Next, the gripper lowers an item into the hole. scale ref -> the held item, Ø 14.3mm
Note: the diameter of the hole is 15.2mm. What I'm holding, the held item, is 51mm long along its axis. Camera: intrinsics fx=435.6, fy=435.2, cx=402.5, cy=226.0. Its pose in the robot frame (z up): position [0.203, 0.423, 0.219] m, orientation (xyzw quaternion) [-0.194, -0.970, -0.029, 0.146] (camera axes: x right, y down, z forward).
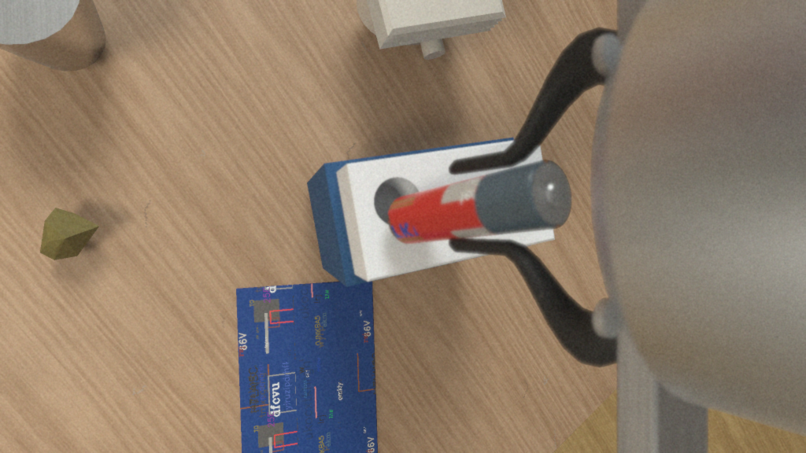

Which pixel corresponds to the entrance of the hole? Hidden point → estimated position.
(398, 201)
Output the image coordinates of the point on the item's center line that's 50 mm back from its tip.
(552, 193)
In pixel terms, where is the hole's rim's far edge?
(421, 199)
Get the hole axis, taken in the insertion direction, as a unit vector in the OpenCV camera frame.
[-0.29, 0.00, 0.96]
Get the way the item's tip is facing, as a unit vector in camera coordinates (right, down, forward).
[-0.59, 0.09, 0.80]
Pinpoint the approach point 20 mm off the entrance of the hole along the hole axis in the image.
(419, 197)
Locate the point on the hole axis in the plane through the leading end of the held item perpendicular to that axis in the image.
(402, 201)
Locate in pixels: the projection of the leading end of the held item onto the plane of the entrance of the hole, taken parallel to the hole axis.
(402, 220)
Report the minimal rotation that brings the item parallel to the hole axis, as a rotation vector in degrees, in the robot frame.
[2, 20, 0]
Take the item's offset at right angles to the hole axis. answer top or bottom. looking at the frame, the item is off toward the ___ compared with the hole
bottom
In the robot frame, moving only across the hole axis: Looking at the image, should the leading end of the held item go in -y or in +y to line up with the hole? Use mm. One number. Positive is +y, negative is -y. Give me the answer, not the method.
-5.7
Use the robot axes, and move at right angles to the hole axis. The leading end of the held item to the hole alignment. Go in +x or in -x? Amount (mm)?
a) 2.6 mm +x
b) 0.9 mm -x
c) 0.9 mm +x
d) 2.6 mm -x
b
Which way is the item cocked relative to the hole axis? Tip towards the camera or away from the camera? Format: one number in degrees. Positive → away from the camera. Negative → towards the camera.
-19
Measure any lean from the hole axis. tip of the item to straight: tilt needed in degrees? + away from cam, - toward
+19°
